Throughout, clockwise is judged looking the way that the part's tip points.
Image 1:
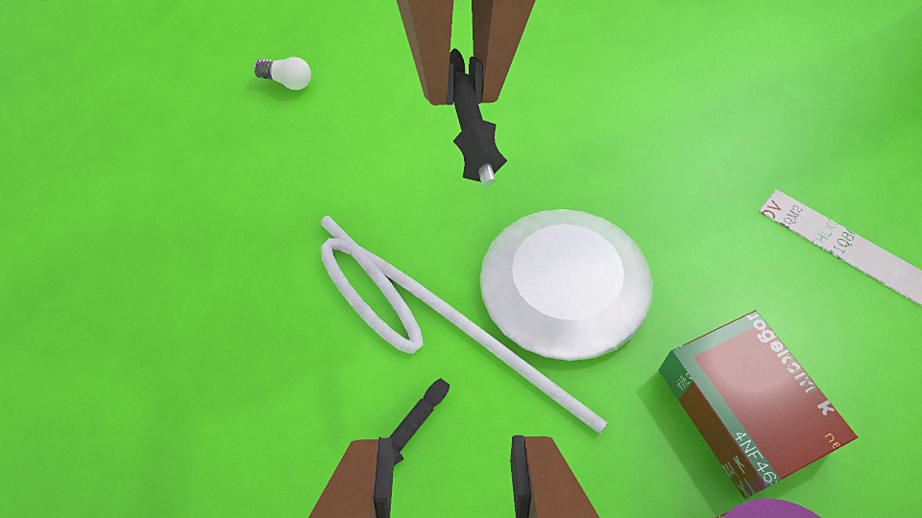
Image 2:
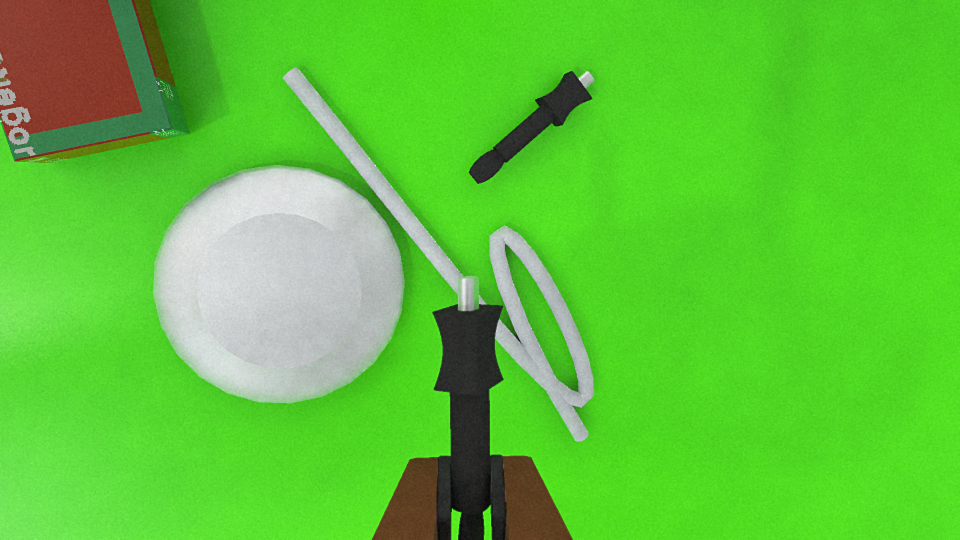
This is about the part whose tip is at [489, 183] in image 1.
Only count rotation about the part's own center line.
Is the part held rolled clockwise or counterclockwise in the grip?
Counterclockwise

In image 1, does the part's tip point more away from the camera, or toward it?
Toward
